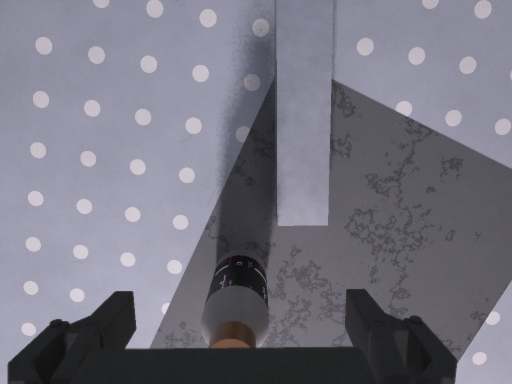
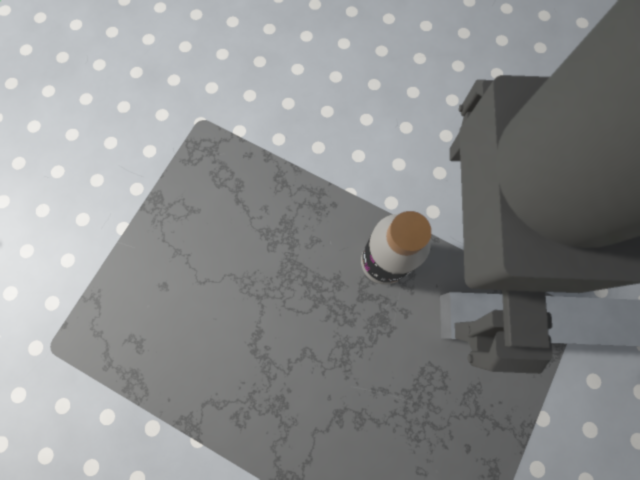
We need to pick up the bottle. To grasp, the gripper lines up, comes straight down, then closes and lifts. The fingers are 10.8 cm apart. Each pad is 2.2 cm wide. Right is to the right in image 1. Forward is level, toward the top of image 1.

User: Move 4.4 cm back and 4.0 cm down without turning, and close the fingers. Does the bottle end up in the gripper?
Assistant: Yes

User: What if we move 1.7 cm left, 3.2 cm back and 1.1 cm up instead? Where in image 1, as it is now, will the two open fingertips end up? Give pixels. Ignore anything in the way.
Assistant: (96, 380) and (312, 378)

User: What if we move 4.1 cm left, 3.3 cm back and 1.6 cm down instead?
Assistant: (77, 347) and (265, 346)

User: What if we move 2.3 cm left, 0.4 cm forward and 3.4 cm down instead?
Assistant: (115, 276) and (293, 274)

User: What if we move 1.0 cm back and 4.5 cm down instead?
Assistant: (159, 288) and (327, 287)
